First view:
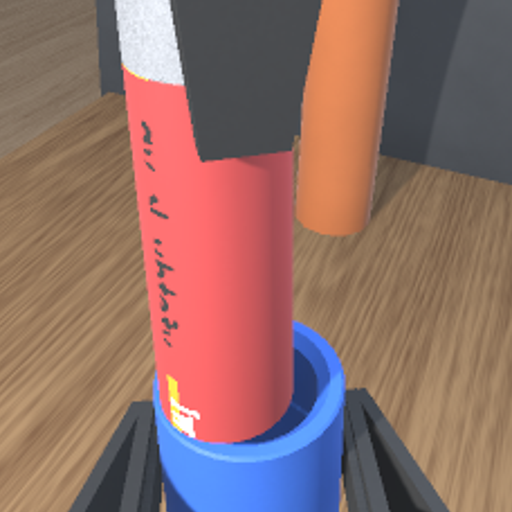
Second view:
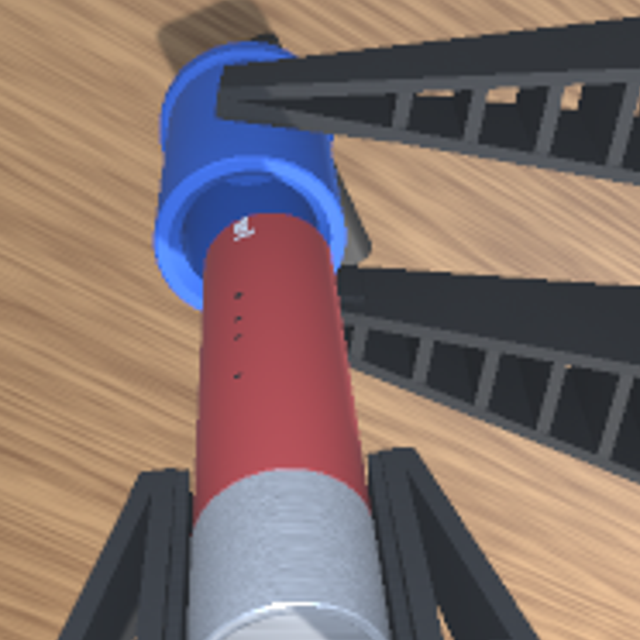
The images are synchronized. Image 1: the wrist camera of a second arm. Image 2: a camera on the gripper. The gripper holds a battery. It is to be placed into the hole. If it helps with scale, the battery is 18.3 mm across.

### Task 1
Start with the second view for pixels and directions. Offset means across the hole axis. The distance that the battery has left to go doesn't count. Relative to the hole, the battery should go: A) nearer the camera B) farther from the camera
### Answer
A

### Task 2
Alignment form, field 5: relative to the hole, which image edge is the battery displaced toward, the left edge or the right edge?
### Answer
Right edge
